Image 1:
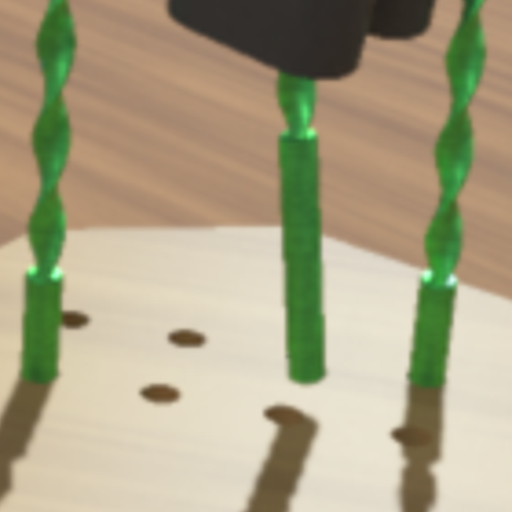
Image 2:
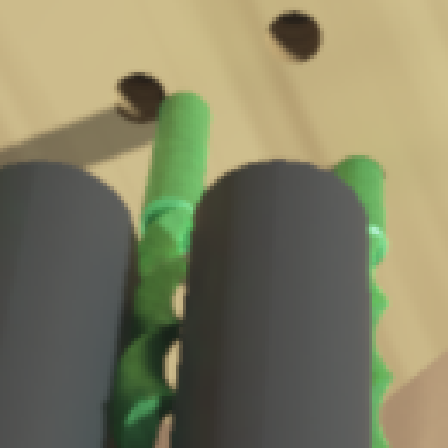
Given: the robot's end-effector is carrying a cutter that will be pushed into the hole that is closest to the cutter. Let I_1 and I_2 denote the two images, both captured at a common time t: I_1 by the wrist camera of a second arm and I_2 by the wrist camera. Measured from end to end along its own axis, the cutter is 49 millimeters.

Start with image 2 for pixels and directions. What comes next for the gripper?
Tilt the cutter's back end 8.8° further from the camera, pivoting on its leading end. Shift the cutter 3 mm to the left. Then guide it straight in.
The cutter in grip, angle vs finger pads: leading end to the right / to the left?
left
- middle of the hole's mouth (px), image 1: [284, 414]
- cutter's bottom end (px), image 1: [307, 379]
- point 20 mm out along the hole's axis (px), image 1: [304, 200]
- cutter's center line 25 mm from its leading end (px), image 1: [296, 97]
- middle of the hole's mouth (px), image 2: [139, 98]
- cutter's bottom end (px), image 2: [185, 115]
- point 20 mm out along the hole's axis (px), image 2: [115, 246]
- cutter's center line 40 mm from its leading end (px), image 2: [151, 357]
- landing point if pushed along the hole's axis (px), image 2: [186, 100]
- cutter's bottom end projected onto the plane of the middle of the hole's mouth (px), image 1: [304, 402]
